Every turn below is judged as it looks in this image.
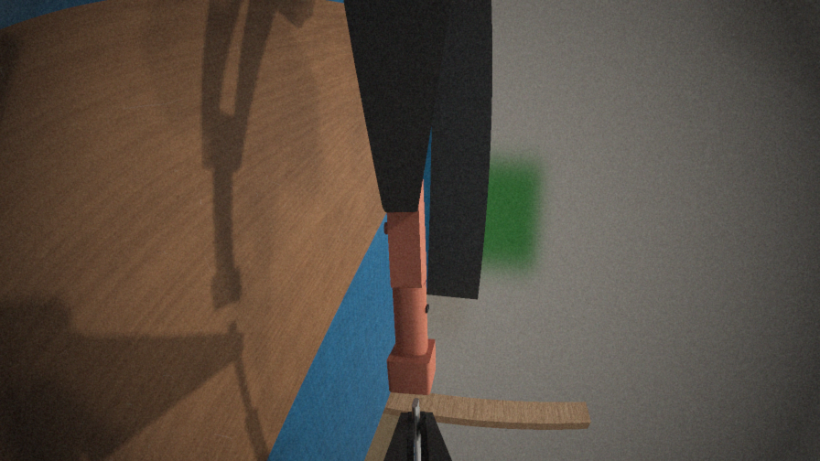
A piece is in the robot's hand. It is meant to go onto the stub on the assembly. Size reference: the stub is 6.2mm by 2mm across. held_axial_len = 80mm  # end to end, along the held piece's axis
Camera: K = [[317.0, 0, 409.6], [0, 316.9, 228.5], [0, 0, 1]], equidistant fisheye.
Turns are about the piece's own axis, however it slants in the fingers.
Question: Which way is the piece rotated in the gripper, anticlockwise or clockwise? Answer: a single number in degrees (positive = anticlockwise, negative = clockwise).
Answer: -10
